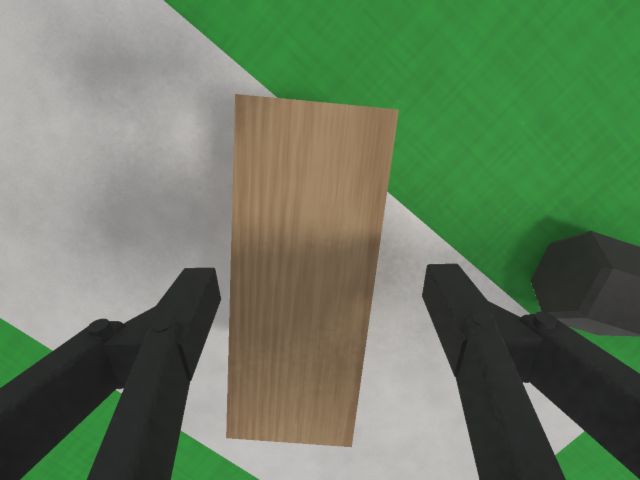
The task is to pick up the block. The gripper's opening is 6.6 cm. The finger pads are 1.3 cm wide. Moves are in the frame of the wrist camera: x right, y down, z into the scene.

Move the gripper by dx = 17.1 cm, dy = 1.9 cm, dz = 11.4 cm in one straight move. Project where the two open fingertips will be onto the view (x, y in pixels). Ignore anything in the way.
(535, 291) and (638, 290)

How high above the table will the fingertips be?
0.5 cm

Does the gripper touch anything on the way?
Yes

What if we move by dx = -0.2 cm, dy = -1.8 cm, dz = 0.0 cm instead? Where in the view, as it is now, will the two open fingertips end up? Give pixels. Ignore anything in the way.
(211, 228) and (417, 224)

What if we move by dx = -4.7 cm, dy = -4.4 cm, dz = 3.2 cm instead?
(126, 169) and (287, 166)

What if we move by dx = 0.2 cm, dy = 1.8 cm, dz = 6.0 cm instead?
(257, 305) and (391, 303)

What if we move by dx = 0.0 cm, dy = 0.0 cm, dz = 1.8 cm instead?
(232, 278) and (409, 275)

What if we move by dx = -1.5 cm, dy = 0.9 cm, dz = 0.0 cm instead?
(171, 311) and (377, 308)

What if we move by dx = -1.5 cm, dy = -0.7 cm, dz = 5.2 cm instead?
(218, 256) and (359, 253)

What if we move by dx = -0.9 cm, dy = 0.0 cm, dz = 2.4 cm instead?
(212, 276) and (382, 274)
